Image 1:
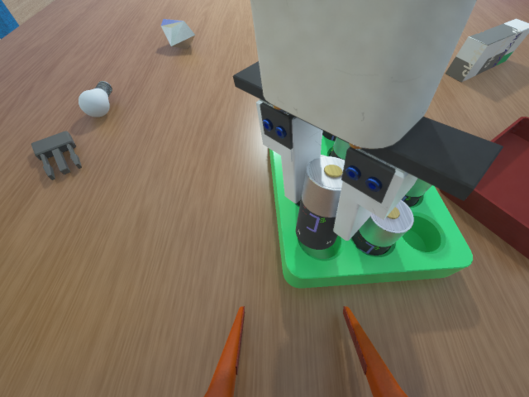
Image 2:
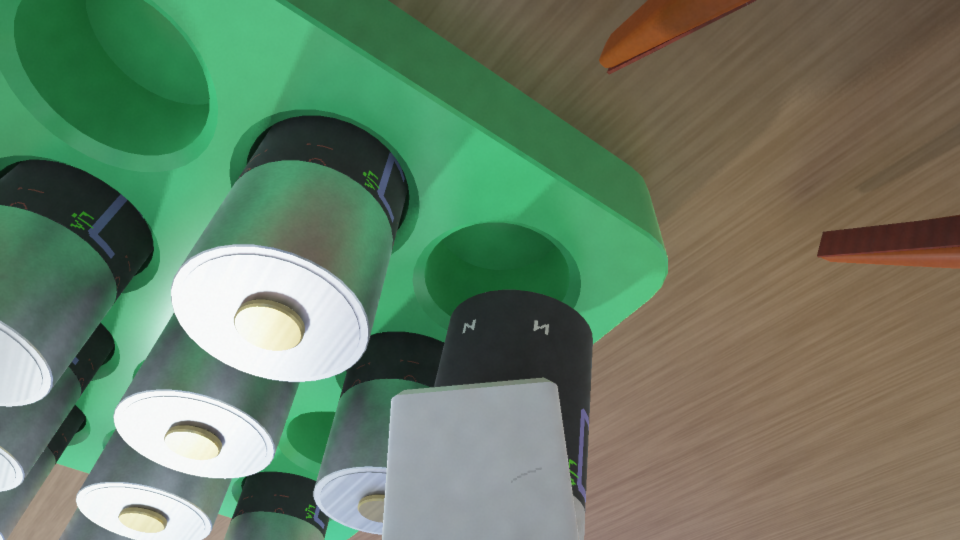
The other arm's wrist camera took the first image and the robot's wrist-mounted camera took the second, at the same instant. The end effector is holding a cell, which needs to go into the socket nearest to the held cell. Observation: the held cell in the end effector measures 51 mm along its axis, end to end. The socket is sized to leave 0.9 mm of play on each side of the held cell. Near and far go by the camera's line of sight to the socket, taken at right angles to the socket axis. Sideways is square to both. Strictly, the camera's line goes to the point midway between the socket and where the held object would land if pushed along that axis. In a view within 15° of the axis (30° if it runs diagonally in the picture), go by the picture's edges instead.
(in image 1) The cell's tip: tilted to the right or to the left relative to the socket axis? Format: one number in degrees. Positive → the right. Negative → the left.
5

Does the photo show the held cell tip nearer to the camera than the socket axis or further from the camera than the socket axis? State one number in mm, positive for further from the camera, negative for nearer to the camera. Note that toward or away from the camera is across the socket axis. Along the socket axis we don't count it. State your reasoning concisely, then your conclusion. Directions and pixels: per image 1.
Image 1: tip at (315, 232), socket at (321, 237)
Image 2: tip at (520, 333), socket at (496, 287)
Let g be the gap along the axis, d the offset away from image 1's camera, and s the offset to the right in image 1
s ≈ -4.4 mm
In image 1 it looks 1.4 mm out along the axis: 0.48 g + 0.88 d + 0.02 s = 1.4
In image 2 it looks 8.1 mm out along the axis: 0.68 g + 0.3 d - 0.66 s = 8.1
Solving: g = 9.1 mm, d = -3.3 mm
Final answer: -3.3

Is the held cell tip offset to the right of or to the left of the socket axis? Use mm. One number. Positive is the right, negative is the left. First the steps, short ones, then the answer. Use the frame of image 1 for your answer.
Tip at (315, 232), socket at (321, 237)
Gap along the axis ≈ 9.0 mm
Pushed straight in, it lands at (313, 238)
Its miss has a component of 6.8 px to the left
Scale that way ≈ 1.55 px/mm
Offset = 6.8 / 1.55 = 4.4 mm
Final answer: -4.4

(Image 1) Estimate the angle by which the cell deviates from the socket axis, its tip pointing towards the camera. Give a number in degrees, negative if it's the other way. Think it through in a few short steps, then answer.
Tip at (315, 232)
50 mm back along its center line: (332, 171)
If it were straight, that would be at (336, 185)
The difference has a component of 12.1 px further from the camera
At about 1.57 px/mm, that's 12.1 / 1.57 = 7.7 mm
Its tail end leans asin(7.7 / 50) = 9° that way, so its tip points nearer to the camera
Final answer: 9
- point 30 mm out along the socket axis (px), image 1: (332, 214)
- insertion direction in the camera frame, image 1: [-0.04, 0.57, 0.82]
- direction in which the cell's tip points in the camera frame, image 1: [-0.04, 0.71, 0.70]
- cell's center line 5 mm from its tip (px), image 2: (516, 356)
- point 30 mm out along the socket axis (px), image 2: (490, 422)
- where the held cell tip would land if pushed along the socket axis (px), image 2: (520, 298)
